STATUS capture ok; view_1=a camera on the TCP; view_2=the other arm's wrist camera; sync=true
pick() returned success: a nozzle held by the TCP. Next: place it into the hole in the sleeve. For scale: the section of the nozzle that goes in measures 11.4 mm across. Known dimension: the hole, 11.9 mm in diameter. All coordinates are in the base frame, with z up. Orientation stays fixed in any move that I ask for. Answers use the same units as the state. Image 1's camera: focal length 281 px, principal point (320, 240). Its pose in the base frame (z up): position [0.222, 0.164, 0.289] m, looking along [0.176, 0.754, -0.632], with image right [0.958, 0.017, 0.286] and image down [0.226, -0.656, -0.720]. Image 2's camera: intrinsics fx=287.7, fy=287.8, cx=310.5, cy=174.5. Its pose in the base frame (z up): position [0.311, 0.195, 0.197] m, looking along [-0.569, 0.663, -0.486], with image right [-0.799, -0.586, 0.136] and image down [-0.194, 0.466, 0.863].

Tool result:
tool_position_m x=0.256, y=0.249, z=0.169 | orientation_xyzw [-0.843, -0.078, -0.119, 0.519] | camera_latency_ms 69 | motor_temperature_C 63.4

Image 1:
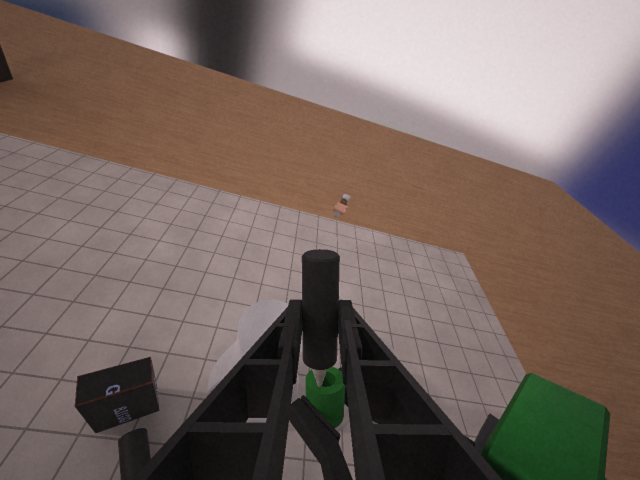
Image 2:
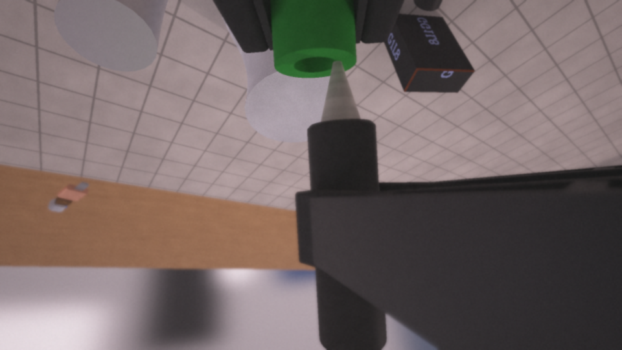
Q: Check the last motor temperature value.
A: 63.4 C
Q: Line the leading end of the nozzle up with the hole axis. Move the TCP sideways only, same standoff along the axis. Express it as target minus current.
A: x=0.004, y=0.005, z=-0.001
